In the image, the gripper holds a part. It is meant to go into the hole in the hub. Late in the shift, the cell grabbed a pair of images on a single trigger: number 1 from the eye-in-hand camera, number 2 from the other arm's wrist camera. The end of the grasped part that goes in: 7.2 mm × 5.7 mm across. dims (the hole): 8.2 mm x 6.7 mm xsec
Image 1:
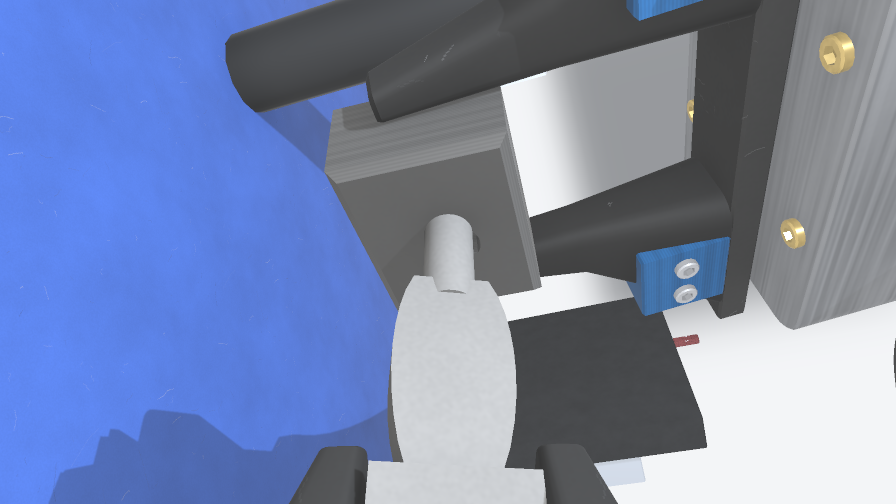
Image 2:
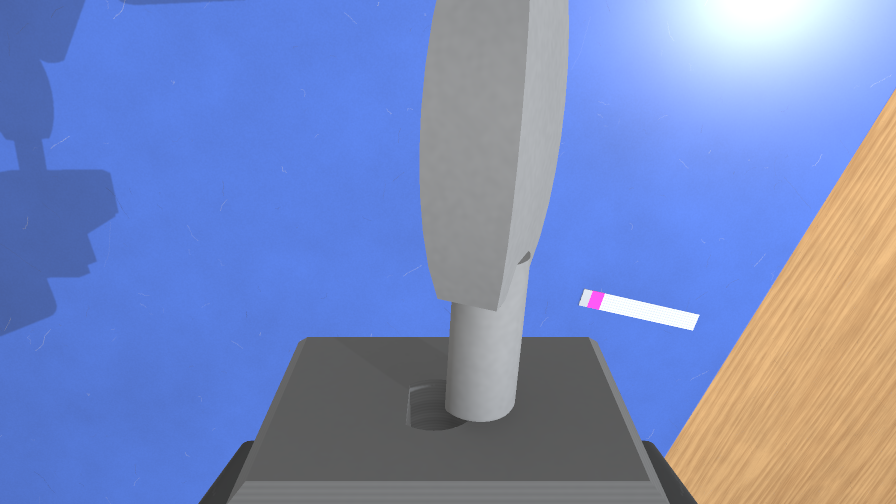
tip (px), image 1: (448, 231)
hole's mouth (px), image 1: (454, 246)
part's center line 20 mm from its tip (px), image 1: (449, 337)
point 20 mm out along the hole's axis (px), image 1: (461, 354)
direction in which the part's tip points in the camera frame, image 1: [-0.01, -0.71, 0.70]
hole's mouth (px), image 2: (434, 403)
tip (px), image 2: (476, 400)
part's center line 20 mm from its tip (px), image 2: (493, 194)
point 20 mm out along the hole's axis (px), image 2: (432, 200)
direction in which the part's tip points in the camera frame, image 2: [-0.06, 0.94, 0.34]
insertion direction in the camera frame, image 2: [0.00, 0.93, 0.36]
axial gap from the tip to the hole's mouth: 0.4 mm
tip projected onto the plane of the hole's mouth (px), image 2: (476, 403)
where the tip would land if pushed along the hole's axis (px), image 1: (448, 229)
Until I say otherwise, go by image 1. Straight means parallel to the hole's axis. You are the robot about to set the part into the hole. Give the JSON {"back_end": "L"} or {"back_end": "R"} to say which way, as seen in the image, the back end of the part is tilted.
{"back_end": "L"}
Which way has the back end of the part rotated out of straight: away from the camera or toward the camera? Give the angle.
Toward the camera, 3°
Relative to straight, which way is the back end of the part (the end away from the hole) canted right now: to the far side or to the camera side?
Camera side
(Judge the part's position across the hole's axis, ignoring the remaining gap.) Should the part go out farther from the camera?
Yes
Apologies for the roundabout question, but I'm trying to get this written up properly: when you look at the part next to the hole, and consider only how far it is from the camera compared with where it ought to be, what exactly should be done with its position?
Move it farther from the camera
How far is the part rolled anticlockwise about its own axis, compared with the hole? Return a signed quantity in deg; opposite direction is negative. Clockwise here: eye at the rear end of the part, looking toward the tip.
-21
